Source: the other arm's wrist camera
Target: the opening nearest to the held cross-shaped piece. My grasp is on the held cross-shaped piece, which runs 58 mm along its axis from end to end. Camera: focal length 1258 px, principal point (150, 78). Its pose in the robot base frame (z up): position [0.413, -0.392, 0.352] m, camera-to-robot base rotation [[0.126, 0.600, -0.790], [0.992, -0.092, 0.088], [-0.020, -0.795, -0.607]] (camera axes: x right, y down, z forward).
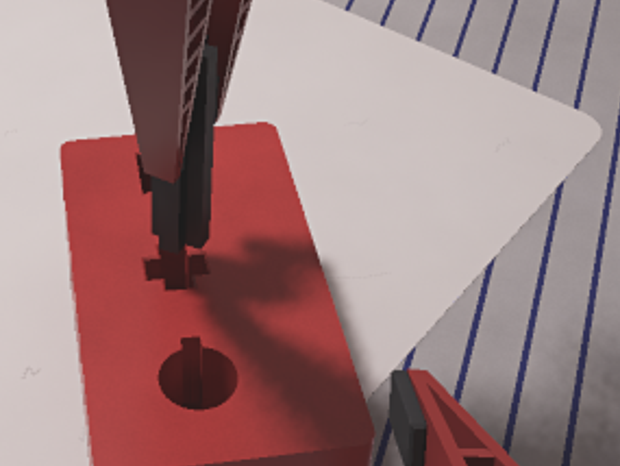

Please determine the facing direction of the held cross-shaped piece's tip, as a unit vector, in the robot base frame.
[0.11, -0.04, -0.99]
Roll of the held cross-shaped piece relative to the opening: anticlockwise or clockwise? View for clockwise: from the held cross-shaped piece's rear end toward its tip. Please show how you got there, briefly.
Across its tip, its midline runs from (155, 228) to (205, 243)
Matched to the opening, that would run from (153, 237) to (207, 234)
So it's rolled about 34° clockwise
Answer: Clockwise
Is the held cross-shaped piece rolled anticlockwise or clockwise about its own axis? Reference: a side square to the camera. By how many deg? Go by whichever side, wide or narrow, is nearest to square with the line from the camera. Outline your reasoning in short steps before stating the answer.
Across its tip, its midline runs from (155, 228) to (205, 243)
Square to the camera, that would run from (152, 235) to (207, 236)
So it's rolled about 25° clockwise
Answer: 25 degrees clockwise
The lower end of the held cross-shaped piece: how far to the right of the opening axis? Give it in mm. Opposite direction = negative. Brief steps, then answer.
Tip at (180, 235), opening at (175, 265)
Gap along the axis ≈ 11.6 mm
Pushed straight in, it lands at (180, 266)
Its miss has a component of 4.7 px to the right
Scale that way ≈ 3.69 px/mm
Offset = 4.7 / 3.69 = 1.3 mm
Answer: 1.3
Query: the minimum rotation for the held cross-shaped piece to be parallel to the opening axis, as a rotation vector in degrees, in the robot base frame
[2, 6, 0]
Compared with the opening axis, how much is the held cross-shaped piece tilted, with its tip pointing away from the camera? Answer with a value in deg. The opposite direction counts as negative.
-6
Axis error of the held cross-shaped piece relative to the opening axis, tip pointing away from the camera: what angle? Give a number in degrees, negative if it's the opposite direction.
-6
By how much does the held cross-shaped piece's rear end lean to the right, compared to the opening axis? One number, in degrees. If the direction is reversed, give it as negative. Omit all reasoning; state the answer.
2
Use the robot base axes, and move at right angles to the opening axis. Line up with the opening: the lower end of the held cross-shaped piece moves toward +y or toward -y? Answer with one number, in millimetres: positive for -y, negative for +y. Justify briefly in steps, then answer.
Move to the right ≈ -1.3 mm, along [0.14, 0.99, 0.00]
Move further from the camera ≈ 0.5 mm, along [-0.99, 0.14, 0.00]
y: -1.3 × 0.99 + 0.5 × 0.14 = -1.2 mm
Answer: 1.2
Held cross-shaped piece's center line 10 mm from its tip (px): (181, 205)
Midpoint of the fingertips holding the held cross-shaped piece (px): (183, 143)
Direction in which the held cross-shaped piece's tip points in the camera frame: [-0.01, 0.86, 0.51]
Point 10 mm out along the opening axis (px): (175, 239)
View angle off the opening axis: 44 degrees
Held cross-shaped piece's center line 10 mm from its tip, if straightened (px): (180, 208)
